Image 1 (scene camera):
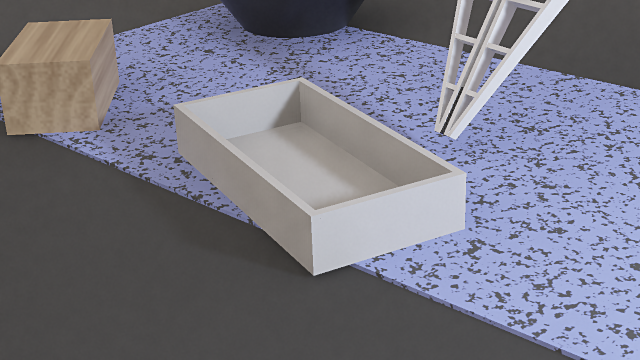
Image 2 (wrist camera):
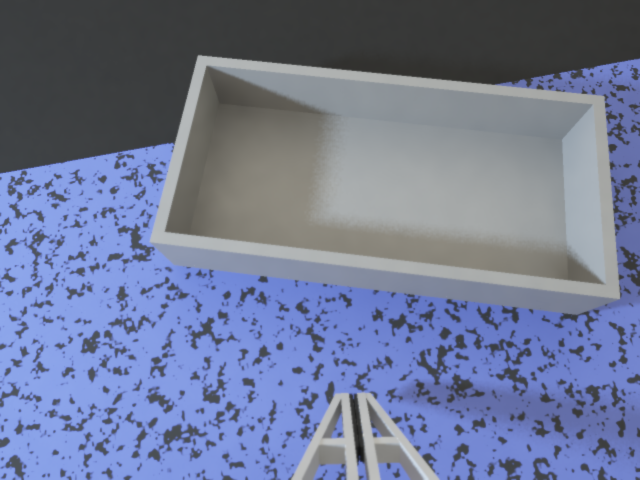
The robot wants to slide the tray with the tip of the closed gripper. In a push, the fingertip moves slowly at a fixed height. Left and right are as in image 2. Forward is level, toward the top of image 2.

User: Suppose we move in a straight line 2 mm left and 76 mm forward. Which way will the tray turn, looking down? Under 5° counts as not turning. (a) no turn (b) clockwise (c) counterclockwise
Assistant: b

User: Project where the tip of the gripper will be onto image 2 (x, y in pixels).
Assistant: (341, 183)

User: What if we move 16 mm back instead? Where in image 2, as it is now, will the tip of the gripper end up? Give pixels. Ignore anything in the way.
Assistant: (355, 453)

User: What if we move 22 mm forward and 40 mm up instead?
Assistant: (359, 305)
